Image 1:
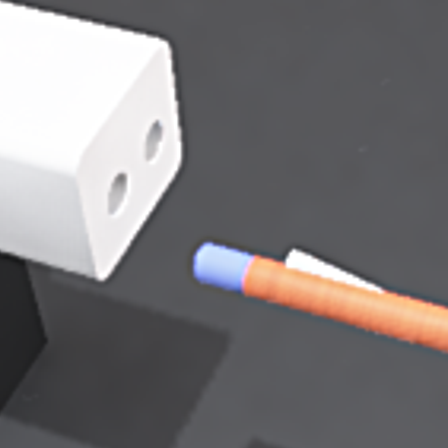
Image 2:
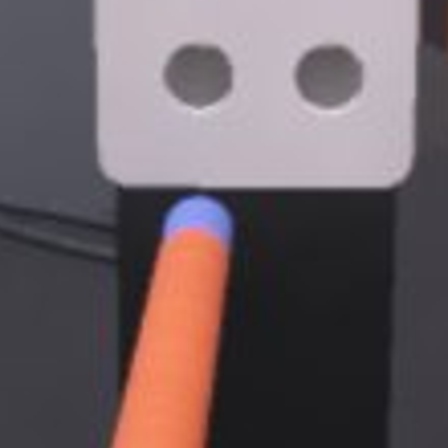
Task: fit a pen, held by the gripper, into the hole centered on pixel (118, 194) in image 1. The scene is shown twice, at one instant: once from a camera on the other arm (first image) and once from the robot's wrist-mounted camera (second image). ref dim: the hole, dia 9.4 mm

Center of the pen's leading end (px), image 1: [200, 261]
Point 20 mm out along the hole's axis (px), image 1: [202, 217]
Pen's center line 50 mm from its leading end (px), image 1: [413, 321]
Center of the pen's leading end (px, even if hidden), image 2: [199, 226]
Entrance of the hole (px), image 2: [199, 77]
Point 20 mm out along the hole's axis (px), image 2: [193, 121]
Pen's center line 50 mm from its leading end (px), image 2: [170, 383]
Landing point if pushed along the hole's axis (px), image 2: [204, 180]
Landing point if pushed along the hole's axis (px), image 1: [128, 241]

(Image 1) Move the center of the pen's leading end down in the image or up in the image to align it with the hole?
Up

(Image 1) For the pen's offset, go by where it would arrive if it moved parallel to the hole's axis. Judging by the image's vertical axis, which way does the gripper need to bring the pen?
Up

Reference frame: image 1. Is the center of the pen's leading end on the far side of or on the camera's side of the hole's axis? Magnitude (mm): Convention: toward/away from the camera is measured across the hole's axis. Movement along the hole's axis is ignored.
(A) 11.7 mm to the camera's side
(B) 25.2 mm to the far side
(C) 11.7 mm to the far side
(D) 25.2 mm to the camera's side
C

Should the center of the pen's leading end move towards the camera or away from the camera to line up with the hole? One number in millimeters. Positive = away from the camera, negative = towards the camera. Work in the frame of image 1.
-11.7

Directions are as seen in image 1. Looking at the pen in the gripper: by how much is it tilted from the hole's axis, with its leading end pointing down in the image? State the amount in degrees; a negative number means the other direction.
0

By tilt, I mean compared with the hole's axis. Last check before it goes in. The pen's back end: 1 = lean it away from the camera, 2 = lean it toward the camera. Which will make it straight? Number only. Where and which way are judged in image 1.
1

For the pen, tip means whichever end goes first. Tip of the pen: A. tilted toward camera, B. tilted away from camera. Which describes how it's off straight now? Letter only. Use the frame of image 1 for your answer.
B
